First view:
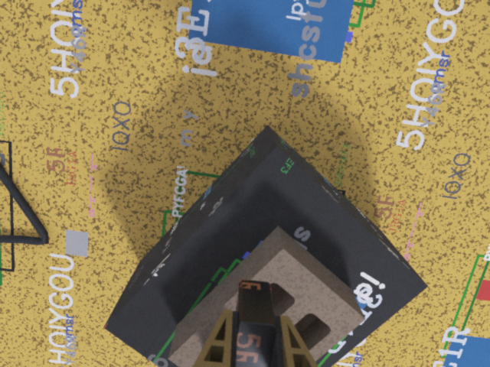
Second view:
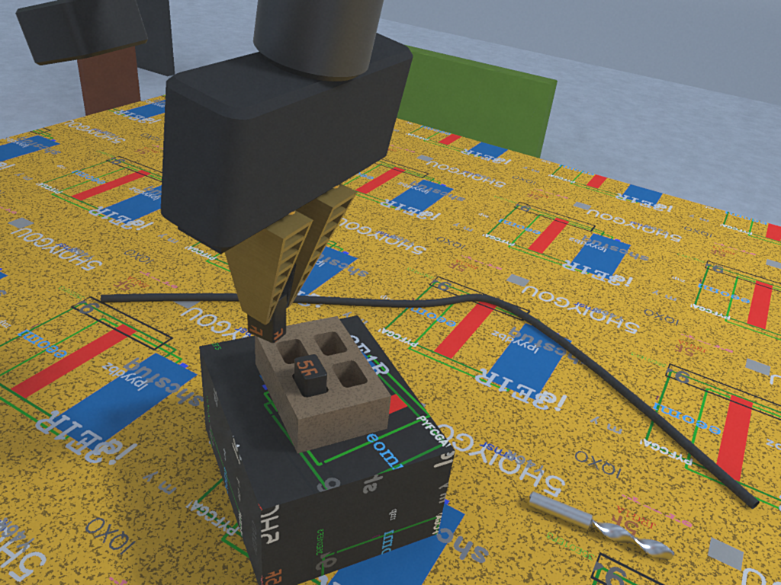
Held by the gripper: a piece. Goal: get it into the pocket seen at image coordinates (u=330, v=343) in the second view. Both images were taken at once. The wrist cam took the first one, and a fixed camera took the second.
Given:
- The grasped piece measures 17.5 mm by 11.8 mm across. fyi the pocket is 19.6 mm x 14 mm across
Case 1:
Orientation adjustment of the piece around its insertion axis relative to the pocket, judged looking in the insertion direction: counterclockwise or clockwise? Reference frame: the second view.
clockwise

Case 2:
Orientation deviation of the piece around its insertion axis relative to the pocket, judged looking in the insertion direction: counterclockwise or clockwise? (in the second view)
counterclockwise

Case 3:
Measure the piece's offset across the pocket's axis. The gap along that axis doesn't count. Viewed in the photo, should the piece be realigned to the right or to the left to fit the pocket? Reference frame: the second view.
Right

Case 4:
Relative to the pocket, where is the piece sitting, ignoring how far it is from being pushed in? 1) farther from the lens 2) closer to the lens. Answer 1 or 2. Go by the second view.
2

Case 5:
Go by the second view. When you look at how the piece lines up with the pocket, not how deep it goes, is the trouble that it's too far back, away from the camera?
No

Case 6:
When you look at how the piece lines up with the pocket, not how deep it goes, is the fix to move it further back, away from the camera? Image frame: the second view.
Yes
